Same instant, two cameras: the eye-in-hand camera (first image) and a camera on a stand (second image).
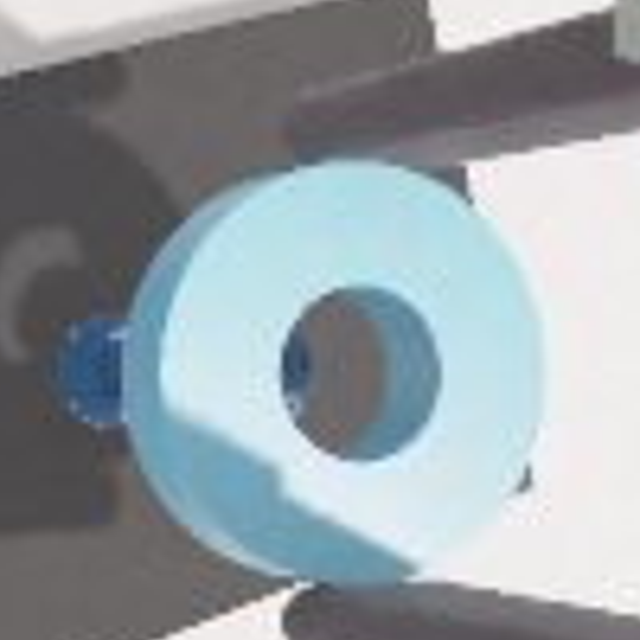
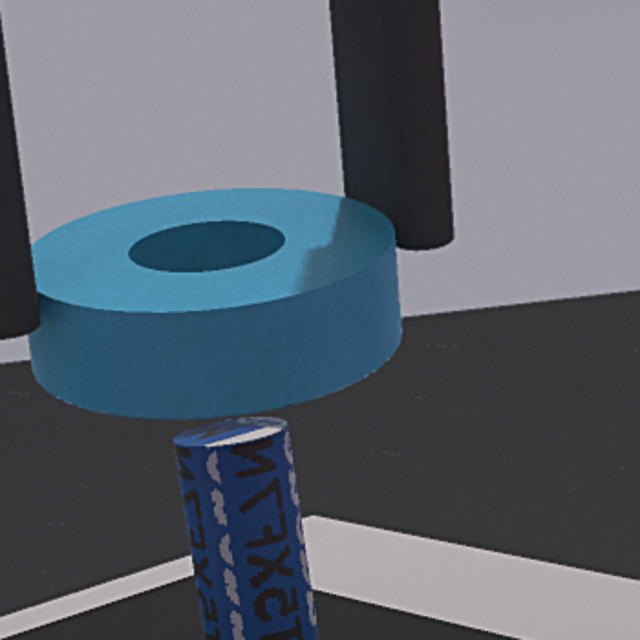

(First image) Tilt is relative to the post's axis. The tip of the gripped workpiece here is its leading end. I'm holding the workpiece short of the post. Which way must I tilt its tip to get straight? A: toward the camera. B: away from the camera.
A
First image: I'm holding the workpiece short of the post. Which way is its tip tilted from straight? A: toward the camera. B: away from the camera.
B
